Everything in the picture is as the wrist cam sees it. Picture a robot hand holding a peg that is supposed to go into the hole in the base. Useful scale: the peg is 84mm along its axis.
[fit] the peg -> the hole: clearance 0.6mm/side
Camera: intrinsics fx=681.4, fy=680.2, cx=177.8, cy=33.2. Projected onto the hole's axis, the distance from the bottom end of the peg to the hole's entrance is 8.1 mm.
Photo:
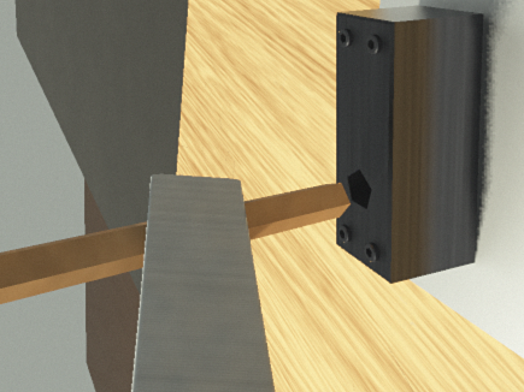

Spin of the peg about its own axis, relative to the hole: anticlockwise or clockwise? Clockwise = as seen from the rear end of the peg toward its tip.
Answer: Clockwise

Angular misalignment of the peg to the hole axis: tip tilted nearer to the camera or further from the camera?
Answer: Further

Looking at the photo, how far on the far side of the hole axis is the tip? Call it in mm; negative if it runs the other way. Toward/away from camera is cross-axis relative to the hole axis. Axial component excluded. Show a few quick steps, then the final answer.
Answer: Tip at x=336, y=198, hole at x=359, y=189
Gap along the axis ≈ 8.1 mm
Pushed straight in, it lands at x=366, y=192
Its miss has a component of 6.3 px nearer to the camera
Scale that way ≈ 2.4 px/mm
Offset = 6.3 / 2.4 = 2.6 mm
Answer: -2.6

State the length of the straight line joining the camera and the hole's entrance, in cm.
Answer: 17.0 cm

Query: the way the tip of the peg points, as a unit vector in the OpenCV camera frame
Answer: [0.81, -0.01, 0.59]

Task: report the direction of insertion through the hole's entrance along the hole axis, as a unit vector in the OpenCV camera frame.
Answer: [0.93, -0.08, 0.35]
